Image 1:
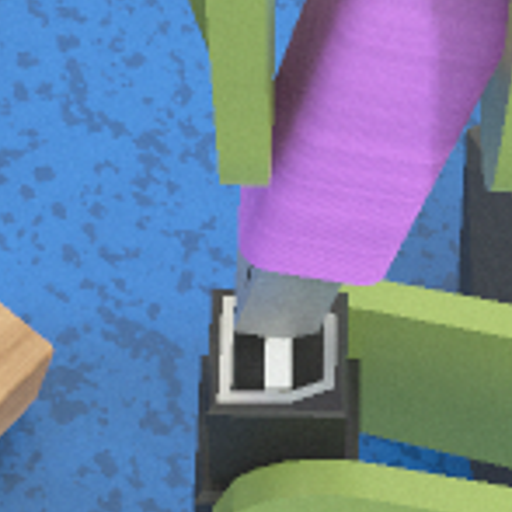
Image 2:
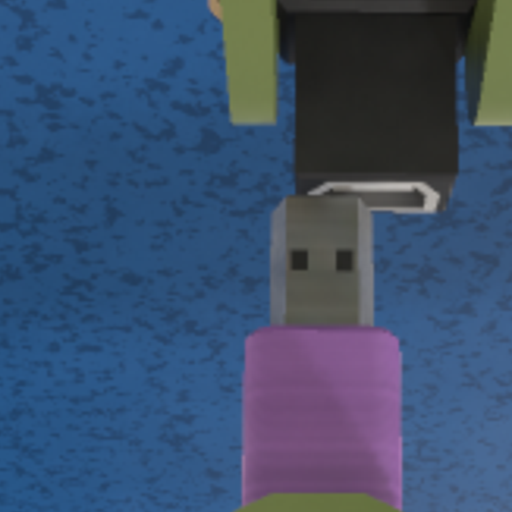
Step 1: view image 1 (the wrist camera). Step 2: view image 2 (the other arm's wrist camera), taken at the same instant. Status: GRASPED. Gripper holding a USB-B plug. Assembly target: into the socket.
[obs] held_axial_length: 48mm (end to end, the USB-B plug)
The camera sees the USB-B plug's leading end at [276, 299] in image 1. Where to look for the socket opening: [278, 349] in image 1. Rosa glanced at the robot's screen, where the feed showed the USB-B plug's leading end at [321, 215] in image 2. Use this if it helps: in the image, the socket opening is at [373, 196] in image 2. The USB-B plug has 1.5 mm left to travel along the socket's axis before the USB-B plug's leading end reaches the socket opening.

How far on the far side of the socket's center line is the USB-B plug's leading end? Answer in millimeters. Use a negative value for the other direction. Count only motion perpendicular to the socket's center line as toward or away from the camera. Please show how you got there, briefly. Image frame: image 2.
Image 2: tip at [321, 215], socket at [373, 196]
Image 1: tip at [276, 299], socket at [278, 349]
Let g be the gap along the axis, d the offset away from image 2's camera, and s the offset to the right in image 2
s ≈ -4.1 mm
In image 2 it looks 1.5 mm out along the axis: 0.97 g + 0.23 d = 1.5
In image 1 it looks -0.1 mm across the axis (right is positive): -1.0 d - 0.01 s = -0.1
Solving: g = 1.5 mm, d = 0.1 mm
So: 0.1
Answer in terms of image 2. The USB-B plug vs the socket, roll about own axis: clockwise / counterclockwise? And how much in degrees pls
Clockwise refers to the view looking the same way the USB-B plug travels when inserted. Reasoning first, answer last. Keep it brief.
Across its tip, its midline runs from [271, 215] to [372, 215]
Matched to the socket, that would run from [271, 215] to [372, 215]
So it's rolled about 0°
So: 0°
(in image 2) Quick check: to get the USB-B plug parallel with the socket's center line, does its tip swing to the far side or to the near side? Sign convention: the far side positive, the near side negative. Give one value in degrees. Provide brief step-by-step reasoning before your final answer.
If it were straight, the USB-B plug would be seen about 77° from end-on
It's seen about 63° from end-on
Its rear end leans 77 - 63 = 14° to the near side, so its tip points to the far side
So: -14
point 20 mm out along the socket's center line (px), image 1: [277, 211]
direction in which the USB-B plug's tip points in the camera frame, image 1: [-0.27, 0.44, 0.86]
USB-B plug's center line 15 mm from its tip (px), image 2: [321, 391]
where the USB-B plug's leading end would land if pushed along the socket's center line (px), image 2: [321, 196]
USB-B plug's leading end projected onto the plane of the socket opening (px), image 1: [276, 309]
